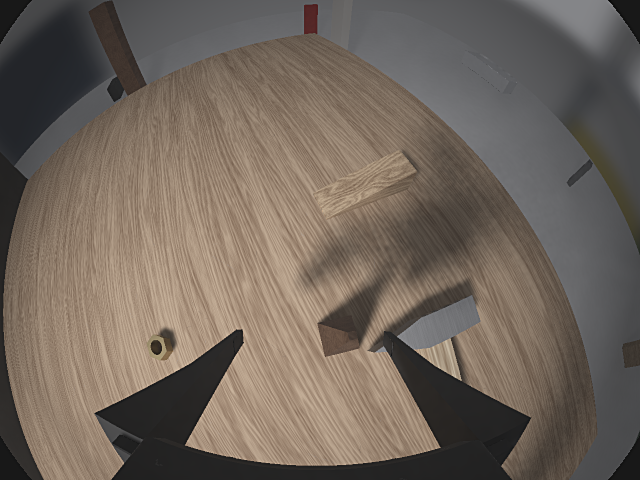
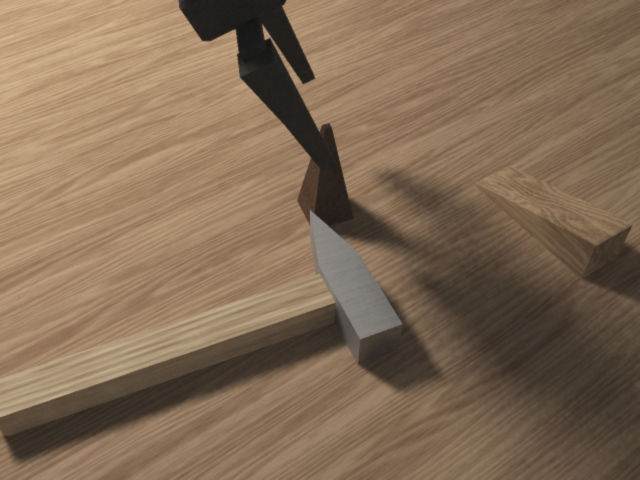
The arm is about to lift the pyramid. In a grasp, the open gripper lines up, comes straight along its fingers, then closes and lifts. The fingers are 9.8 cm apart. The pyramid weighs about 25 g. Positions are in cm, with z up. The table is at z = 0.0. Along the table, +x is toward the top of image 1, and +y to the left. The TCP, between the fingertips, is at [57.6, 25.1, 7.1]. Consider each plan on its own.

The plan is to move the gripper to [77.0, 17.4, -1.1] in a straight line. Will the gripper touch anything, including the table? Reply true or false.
true

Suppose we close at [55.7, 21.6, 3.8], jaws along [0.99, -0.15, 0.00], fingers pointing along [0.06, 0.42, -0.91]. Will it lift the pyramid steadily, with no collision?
No

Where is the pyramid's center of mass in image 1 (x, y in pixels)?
[341, 335]

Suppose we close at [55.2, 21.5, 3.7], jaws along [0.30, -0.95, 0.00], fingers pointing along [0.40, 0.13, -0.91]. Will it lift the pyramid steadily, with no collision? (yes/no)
no

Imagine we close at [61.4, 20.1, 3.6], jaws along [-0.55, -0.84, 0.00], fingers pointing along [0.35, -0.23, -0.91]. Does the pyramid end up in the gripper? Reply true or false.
false

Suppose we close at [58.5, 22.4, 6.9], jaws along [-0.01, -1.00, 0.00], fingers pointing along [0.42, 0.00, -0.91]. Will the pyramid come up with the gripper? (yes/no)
yes

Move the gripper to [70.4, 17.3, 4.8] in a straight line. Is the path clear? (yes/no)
yes

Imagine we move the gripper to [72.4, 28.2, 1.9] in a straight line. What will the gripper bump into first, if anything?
Nothing

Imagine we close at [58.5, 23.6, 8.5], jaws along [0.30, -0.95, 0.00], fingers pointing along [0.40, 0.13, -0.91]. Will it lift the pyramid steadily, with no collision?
No

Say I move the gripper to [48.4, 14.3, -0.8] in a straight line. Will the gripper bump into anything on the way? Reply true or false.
true
